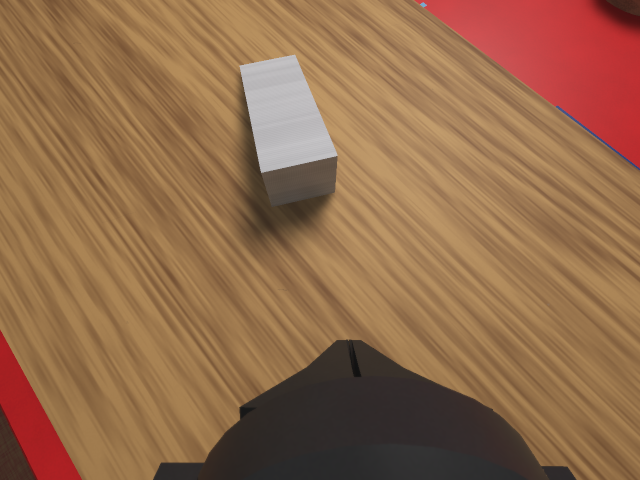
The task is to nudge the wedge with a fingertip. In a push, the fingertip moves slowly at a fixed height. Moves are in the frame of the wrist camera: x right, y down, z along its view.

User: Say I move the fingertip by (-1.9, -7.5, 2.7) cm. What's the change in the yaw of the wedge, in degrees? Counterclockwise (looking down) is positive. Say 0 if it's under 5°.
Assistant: 0

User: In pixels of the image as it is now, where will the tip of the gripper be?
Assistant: (303, 168)

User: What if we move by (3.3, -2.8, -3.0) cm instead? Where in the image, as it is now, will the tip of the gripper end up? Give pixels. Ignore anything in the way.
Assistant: (466, 287)

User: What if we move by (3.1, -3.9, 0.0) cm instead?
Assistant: (428, 248)
